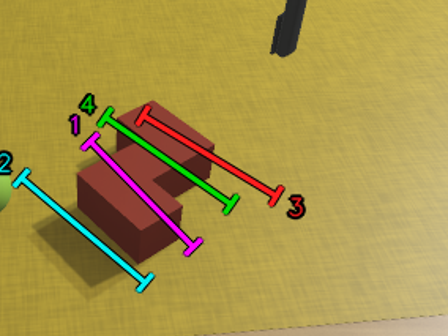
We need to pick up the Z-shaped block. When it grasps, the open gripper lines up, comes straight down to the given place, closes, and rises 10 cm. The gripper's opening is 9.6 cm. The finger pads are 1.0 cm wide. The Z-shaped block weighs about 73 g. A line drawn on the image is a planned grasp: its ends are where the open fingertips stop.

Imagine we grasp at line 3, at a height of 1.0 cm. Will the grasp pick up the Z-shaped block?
No.
